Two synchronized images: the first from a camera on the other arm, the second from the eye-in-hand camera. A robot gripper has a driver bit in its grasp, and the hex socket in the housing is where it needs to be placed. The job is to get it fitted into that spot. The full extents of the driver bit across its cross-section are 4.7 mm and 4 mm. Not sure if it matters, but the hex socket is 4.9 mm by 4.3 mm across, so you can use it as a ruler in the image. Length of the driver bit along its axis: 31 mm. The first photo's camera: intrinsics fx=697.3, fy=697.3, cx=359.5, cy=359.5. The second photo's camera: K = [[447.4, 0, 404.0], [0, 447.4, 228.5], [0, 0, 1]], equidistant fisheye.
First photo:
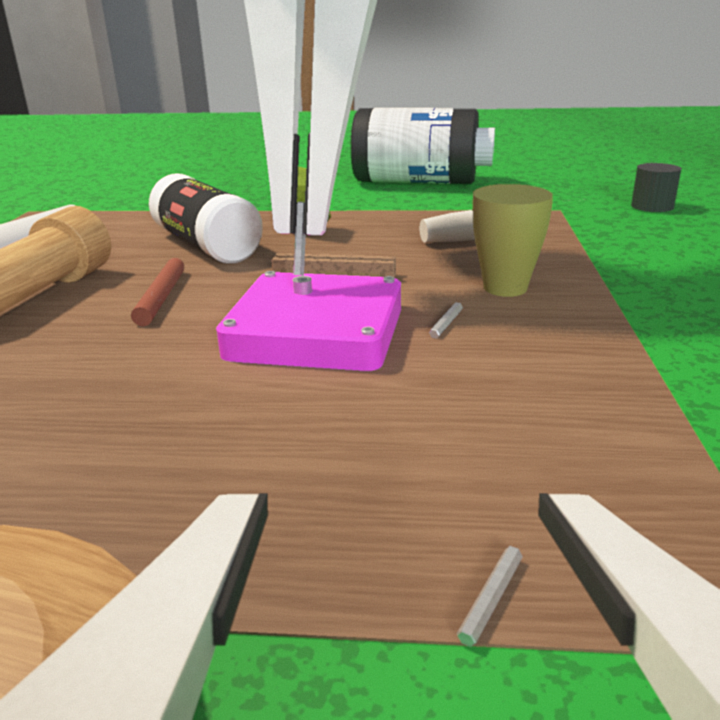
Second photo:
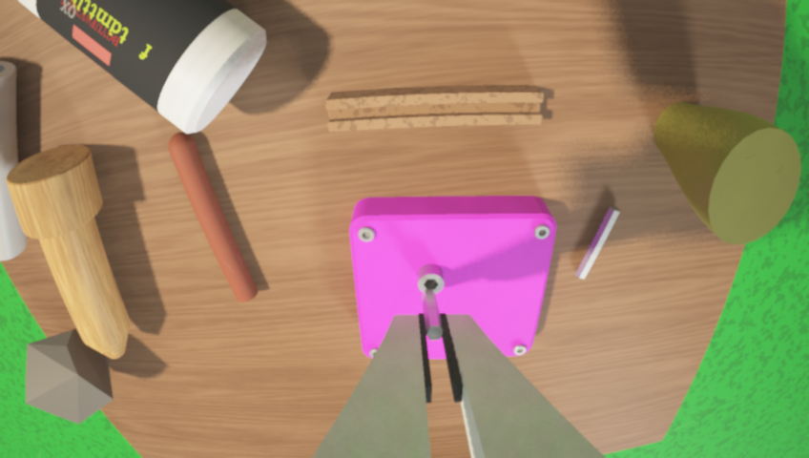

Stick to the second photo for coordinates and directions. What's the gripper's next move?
Tilt the driver bit's rear end 2° left and 21° away from the camera, pivoting on its leading end. Shift the driver bit 1 mm right and 2 mm towards the camera. Then guide it straight in.
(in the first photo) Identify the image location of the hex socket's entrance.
[302, 279]
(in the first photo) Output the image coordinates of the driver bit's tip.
[298, 275]
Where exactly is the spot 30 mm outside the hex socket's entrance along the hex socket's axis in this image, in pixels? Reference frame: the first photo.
[297, 211]
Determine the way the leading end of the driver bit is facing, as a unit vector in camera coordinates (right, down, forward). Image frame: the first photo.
[-0.06, 0.99, 0.13]
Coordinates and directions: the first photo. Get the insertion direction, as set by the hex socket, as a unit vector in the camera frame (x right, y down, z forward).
[0.03, 0.88, 0.47]
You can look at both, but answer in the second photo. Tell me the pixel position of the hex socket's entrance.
[431, 284]
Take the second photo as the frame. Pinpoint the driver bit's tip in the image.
[428, 295]
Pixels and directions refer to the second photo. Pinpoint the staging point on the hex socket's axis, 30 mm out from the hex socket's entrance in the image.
[435, 353]
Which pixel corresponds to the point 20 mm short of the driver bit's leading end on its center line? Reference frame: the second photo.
[432, 318]
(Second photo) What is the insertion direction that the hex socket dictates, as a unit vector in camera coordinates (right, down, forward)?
[0.01, -0.52, 0.86]
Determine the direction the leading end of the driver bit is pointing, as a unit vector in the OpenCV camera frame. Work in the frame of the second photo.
[0.00, -0.17, 0.98]
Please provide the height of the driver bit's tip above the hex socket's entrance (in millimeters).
3
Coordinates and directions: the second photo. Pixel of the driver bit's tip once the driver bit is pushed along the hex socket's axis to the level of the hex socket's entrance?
[428, 290]
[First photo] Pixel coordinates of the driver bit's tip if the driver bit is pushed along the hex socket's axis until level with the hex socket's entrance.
[298, 281]
